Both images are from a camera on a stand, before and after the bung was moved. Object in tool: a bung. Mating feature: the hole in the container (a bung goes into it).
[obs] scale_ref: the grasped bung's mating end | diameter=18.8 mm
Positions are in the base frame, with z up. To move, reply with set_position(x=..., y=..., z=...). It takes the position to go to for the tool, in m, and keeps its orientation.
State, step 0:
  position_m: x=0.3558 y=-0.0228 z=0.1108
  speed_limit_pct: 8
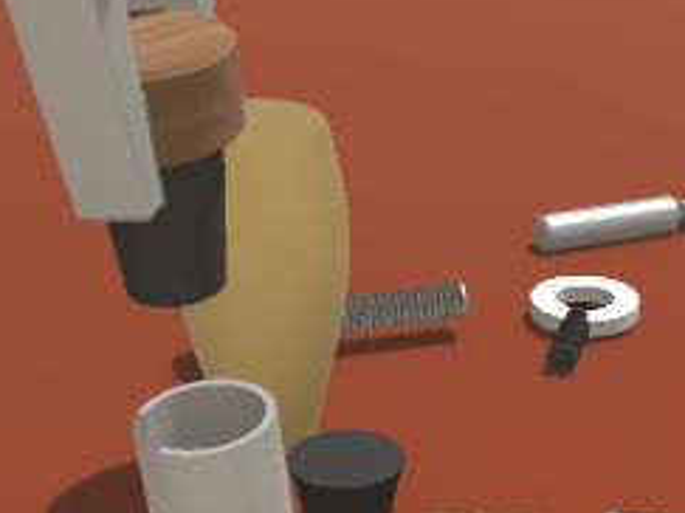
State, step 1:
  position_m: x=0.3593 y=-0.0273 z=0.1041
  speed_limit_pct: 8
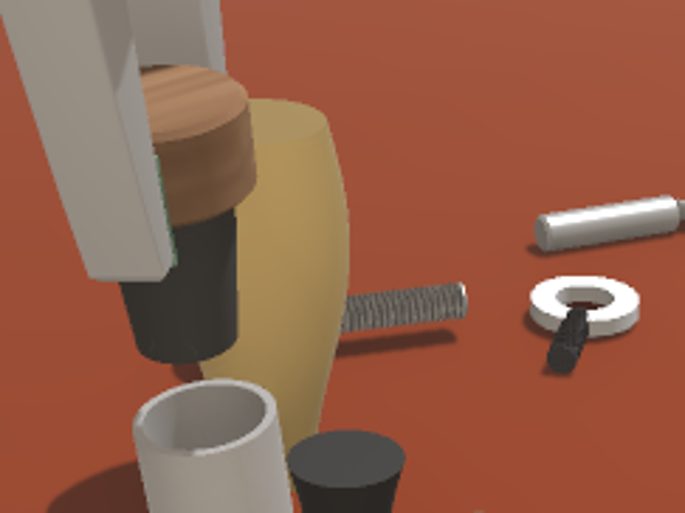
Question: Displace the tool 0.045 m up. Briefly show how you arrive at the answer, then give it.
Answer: Now at x=0.3593 y=-0.0273 z=0.1041
Move by x=0.0000 y=0.0000 z=0.0450
x: 0.3593 + 0.0000 = 0.3593
y: -0.0273 + 0.0000 = -0.0273
z: 0.1041 + 0.0450 = 0.1491
Answer: set_position(x=0.3593, y=-0.0273, z=0.1491)

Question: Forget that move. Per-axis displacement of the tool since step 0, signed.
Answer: x=0.0035 y=-0.0045 z=-0.0067
